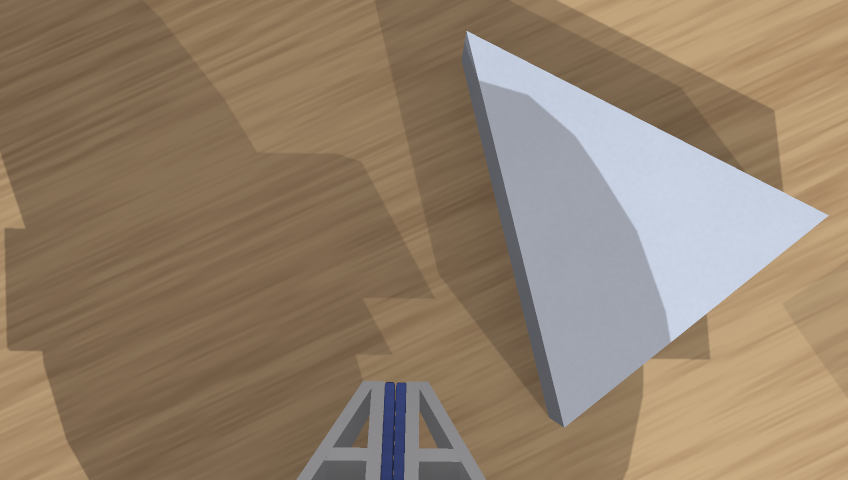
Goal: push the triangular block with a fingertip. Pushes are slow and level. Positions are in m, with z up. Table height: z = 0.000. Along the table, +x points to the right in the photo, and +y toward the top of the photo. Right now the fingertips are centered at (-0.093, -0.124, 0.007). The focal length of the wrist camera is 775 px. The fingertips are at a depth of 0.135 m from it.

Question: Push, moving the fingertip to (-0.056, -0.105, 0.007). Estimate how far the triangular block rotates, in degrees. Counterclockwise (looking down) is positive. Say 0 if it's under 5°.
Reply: 31

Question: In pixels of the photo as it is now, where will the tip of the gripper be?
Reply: (606, 285)
